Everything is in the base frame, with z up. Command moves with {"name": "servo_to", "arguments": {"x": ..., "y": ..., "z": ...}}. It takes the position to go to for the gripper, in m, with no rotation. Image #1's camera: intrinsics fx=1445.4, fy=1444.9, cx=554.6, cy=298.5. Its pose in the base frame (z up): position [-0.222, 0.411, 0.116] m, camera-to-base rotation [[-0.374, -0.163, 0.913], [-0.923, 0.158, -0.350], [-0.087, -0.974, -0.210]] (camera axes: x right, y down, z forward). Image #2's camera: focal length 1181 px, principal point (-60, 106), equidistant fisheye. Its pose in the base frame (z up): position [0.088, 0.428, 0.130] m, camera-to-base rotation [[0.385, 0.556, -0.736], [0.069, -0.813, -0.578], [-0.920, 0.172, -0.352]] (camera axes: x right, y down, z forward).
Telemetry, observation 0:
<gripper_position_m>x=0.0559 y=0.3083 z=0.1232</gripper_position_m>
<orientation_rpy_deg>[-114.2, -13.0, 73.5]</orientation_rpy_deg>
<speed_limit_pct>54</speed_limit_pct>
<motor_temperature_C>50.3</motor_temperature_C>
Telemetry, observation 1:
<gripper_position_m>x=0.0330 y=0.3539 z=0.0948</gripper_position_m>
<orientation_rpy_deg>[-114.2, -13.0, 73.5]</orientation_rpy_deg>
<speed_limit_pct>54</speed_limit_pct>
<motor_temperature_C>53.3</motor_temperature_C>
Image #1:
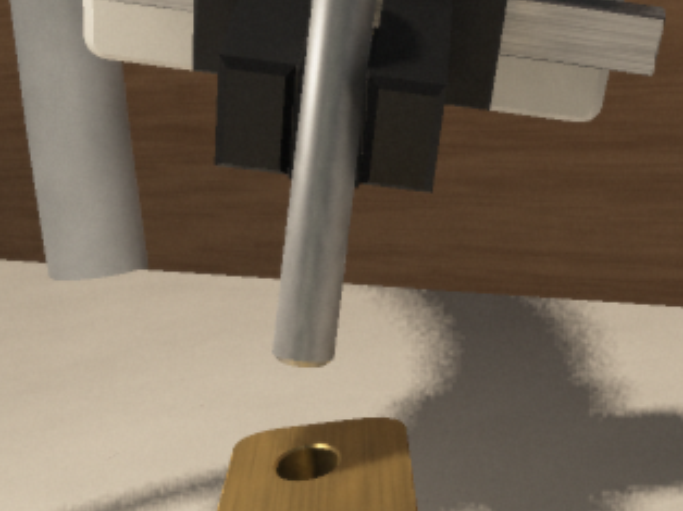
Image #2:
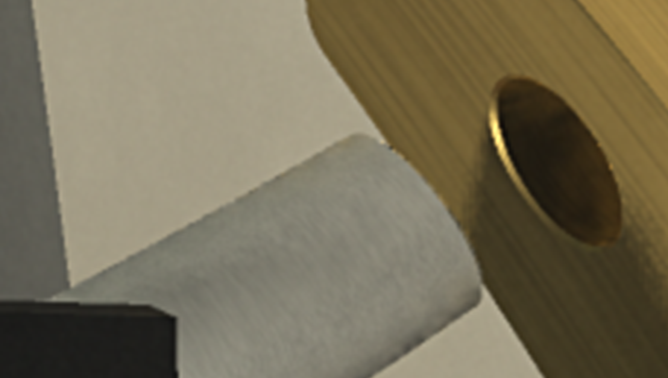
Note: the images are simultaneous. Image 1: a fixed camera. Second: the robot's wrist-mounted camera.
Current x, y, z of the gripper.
x=0.0330 y=0.3539 z=0.0948
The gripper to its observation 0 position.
{"name": "servo_to", "arguments": {"x": 0.0559, "y": 0.3083, "z": 0.1232}}
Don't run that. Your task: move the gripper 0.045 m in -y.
{"name": "servo_to", "arguments": {"x": 0.0330, "y": 0.3089, "z": 0.0948}}
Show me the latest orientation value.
[-114.2, -13.0, 73.5]
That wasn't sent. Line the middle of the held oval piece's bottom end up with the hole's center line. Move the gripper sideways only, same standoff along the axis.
{"name": "servo_to", "arguments": {"x": 0.0333, "y": 0.3554, "z": 0.0948}}
